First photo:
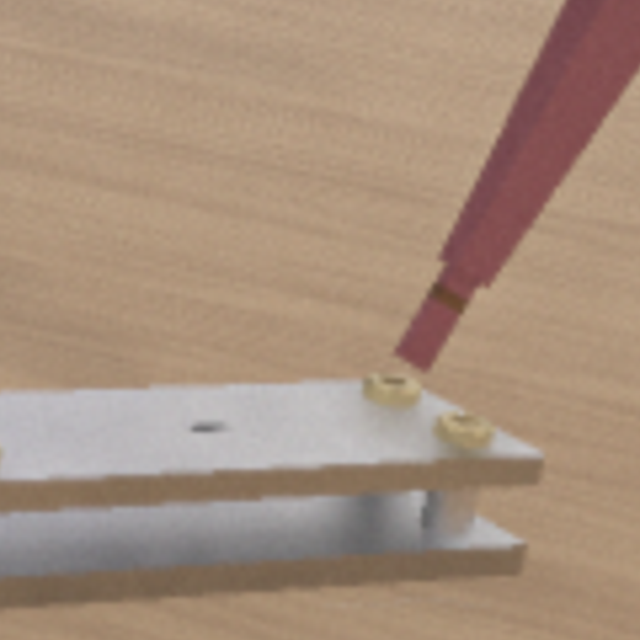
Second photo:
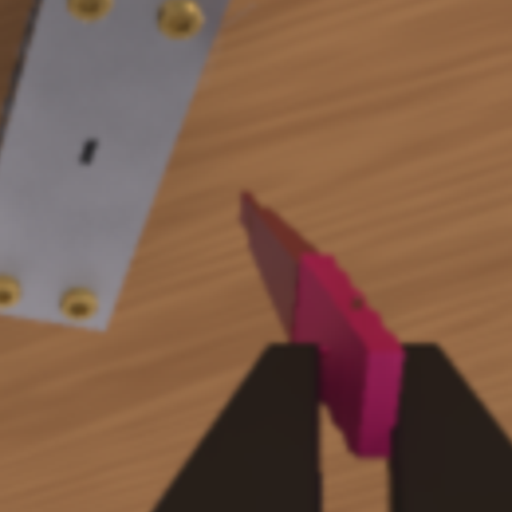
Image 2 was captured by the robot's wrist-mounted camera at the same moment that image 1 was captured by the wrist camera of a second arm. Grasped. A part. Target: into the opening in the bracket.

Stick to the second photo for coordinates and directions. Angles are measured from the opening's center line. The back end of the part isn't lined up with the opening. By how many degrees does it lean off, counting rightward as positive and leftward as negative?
+8°
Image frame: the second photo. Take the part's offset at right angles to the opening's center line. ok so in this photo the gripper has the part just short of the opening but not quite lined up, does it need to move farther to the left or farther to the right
farther to the left
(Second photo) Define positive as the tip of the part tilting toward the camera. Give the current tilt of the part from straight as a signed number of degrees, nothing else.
-25
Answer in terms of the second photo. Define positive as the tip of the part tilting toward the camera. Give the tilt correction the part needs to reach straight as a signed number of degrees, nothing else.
25
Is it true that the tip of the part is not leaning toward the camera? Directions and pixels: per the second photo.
Yes
